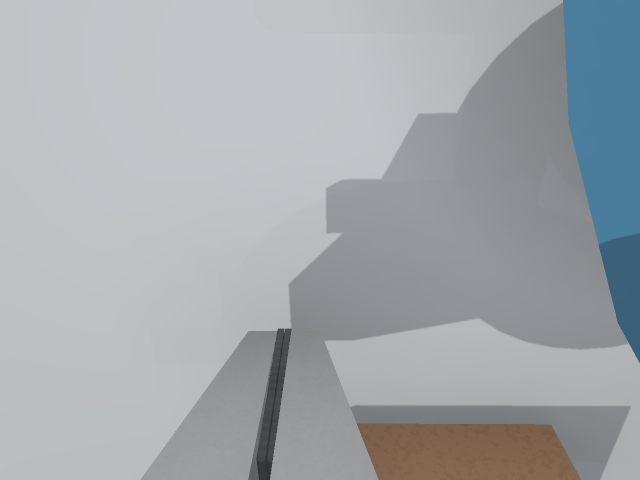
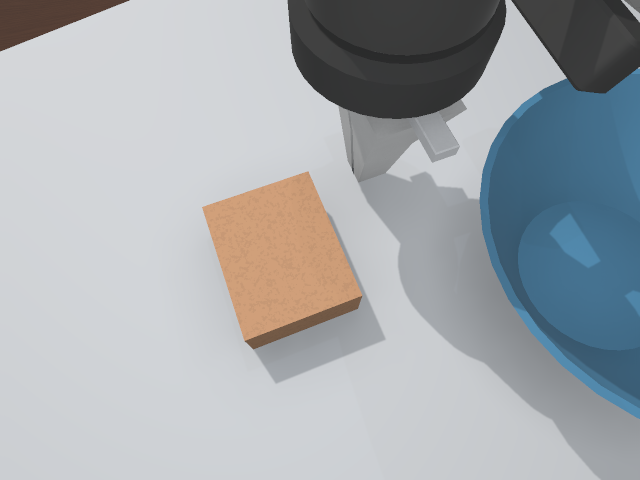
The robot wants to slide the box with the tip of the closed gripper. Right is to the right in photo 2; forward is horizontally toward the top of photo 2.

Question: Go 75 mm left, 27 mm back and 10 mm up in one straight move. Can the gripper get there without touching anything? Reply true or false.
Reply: false
